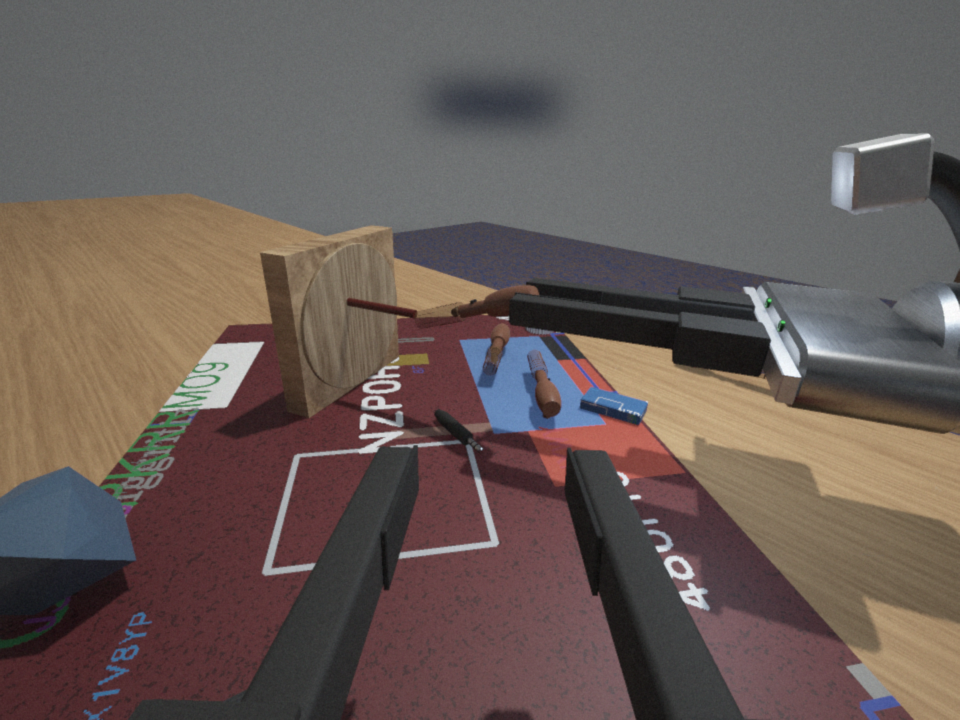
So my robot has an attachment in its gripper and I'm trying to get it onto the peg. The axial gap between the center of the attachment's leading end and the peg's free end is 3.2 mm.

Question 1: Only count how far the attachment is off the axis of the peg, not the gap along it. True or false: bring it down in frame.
False
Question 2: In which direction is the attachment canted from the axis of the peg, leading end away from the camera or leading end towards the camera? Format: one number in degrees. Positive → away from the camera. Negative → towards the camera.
10.0
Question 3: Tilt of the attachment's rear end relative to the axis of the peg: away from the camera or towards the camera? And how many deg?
towards, 10.0 degrees
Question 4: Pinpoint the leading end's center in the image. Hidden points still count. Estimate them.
(419, 320)
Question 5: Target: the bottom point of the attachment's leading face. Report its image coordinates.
(420, 328)
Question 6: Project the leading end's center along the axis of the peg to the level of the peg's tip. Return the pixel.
(415, 319)
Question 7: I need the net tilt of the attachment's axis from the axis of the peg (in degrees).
20.2 degrees
